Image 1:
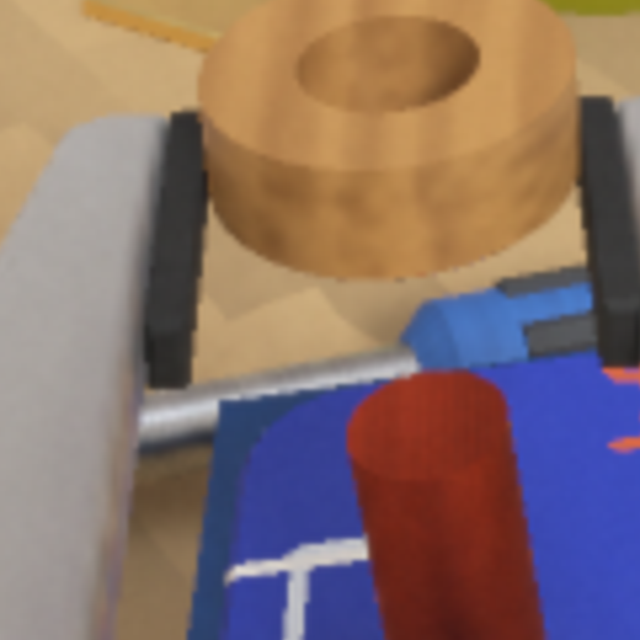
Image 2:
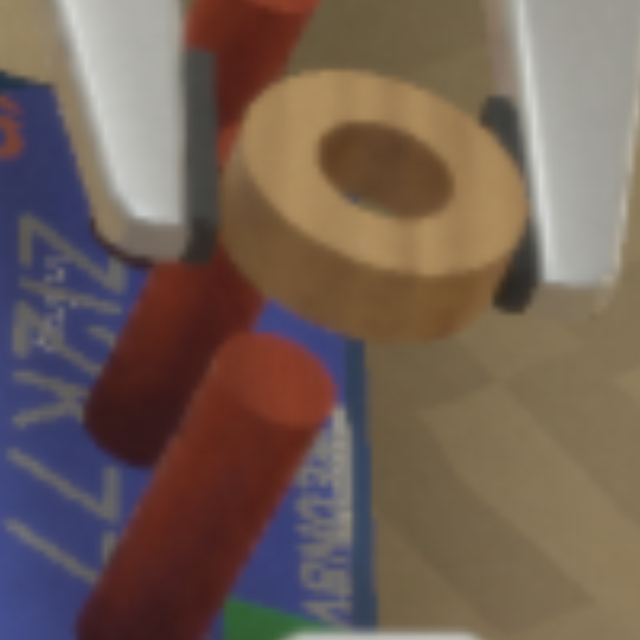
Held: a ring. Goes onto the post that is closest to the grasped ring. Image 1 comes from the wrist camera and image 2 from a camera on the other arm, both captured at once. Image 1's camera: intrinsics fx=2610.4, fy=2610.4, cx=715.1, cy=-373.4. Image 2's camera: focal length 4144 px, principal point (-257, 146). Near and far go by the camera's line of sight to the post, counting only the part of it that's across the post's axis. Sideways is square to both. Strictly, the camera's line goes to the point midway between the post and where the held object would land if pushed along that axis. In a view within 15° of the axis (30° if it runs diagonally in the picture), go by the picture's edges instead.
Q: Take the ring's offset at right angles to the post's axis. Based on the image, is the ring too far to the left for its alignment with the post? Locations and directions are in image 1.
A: No
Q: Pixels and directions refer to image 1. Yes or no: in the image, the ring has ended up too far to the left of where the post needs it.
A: No
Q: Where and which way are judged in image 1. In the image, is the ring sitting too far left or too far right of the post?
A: Right
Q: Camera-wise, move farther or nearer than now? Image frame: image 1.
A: Nearer
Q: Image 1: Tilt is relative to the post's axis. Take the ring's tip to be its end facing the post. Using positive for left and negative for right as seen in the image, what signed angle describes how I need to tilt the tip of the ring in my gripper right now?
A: -5°
